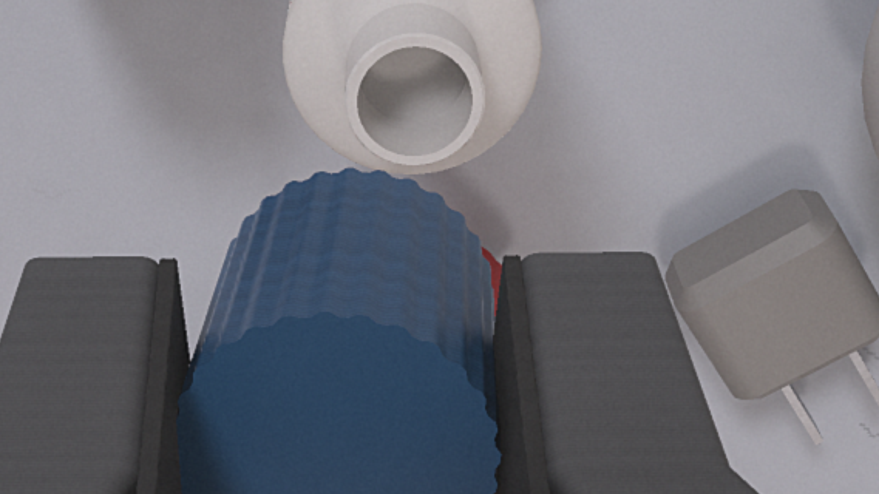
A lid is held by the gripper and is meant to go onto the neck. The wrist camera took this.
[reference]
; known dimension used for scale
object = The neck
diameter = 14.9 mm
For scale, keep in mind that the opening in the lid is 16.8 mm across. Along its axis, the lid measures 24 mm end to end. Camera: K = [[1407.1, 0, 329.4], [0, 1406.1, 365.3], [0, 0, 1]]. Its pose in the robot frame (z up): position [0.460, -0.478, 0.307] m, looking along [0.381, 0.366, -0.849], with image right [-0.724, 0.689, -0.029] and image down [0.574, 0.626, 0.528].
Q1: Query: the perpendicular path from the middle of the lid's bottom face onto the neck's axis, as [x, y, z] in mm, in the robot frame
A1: [-4.9, 2.9, 0.0]
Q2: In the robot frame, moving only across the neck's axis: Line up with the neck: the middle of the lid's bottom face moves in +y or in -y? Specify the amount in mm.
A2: +y, 2.9 mm
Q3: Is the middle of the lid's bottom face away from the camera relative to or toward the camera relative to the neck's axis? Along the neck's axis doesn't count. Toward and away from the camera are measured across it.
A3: Away
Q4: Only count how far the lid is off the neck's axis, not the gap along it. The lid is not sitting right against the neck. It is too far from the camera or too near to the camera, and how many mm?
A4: Too far from the camera, by 1.0 mm.
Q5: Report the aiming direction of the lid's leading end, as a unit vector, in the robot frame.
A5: [-0.02, 0.06, -1.00]
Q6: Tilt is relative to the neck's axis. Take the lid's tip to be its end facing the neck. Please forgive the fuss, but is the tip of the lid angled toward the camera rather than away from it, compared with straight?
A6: No
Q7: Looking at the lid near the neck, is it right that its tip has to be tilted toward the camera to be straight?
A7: Yes
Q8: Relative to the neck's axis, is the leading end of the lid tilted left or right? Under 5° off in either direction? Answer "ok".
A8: ok
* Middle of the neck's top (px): (414, 102)
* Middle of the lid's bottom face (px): (356, 294)
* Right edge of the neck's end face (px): (485, 100)
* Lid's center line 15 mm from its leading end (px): (343, 389)
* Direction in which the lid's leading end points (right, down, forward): [0.08, -0.50, 0.86]
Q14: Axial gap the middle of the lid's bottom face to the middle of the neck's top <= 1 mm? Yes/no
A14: No
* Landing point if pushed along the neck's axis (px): (361, 113)
